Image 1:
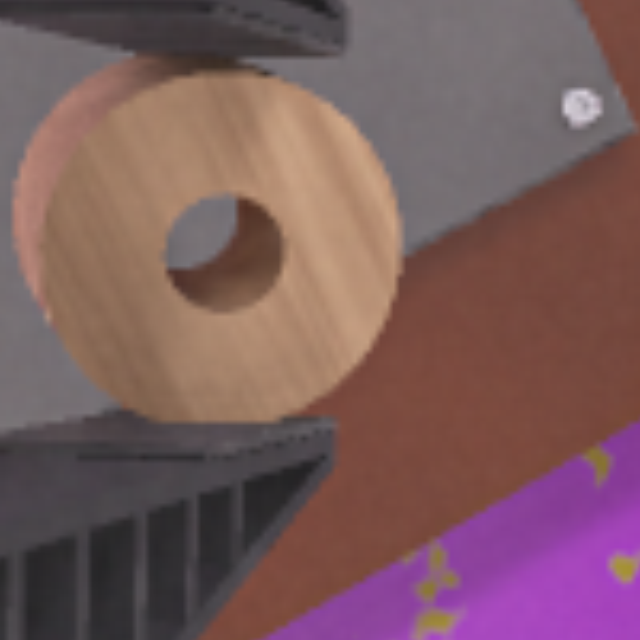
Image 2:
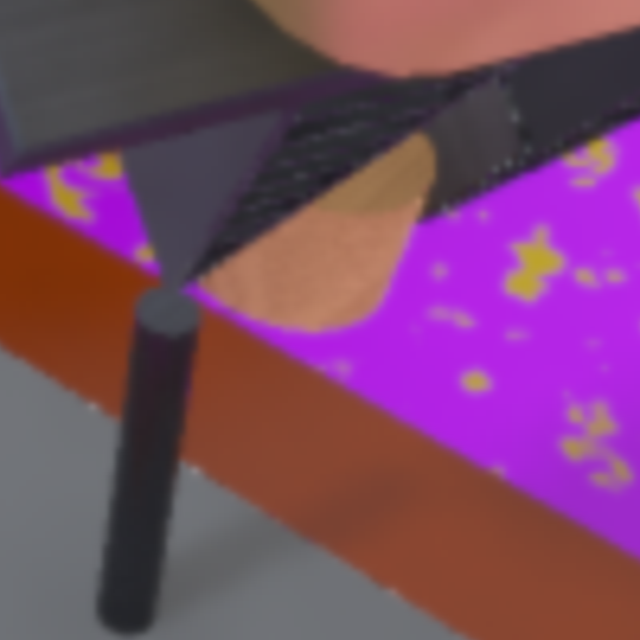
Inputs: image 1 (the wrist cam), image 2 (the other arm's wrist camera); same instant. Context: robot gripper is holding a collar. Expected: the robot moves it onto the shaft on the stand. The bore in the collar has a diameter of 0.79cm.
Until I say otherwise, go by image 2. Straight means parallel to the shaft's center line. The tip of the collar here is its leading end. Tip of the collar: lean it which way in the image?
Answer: Right
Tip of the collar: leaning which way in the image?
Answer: Left
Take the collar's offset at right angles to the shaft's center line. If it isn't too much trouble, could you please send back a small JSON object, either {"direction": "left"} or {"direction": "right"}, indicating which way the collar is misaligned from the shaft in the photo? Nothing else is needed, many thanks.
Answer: {"direction": "right"}
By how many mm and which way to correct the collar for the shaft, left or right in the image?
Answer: 10 mm left
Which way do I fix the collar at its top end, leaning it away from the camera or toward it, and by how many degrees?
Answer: Toward the camera, 4°
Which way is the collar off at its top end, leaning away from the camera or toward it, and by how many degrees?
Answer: Away from the camera, 4°
